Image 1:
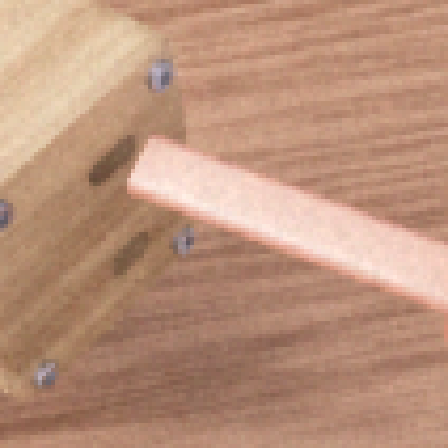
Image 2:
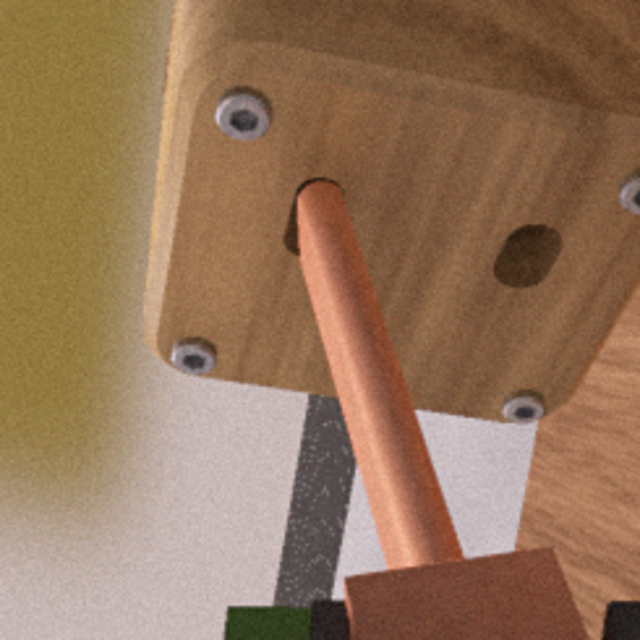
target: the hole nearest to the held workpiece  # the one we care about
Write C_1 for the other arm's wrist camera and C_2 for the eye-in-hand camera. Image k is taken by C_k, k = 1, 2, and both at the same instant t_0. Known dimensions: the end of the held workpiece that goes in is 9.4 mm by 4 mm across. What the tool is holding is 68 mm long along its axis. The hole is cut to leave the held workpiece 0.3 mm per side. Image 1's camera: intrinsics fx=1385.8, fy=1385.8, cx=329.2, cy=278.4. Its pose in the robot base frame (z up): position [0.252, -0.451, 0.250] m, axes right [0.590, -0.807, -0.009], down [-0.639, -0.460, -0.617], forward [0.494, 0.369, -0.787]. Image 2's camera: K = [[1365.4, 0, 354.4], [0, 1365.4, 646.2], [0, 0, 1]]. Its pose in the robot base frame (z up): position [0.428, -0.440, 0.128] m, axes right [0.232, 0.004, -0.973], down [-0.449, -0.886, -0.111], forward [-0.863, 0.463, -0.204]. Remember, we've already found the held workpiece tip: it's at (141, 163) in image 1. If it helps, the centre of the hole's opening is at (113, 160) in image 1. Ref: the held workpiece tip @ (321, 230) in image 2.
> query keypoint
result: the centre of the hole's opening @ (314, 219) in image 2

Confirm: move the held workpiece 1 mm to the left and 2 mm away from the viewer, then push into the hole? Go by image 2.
Not yet. Tilt the held workpiece's rear end 10° to the left and 14° away from the viewer, pivoting on its tip. Roll it 13° clockwise, as seen from its rear end. Then make that move, and push it straight in.
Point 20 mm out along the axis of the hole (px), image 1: (226, 225)
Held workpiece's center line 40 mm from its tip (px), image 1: (414, 265)
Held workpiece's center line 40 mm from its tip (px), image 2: (420, 550)
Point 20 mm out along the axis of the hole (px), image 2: (309, 398)
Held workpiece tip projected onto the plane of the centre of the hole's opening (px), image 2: (322, 202)
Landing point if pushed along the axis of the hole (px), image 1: (123, 153)
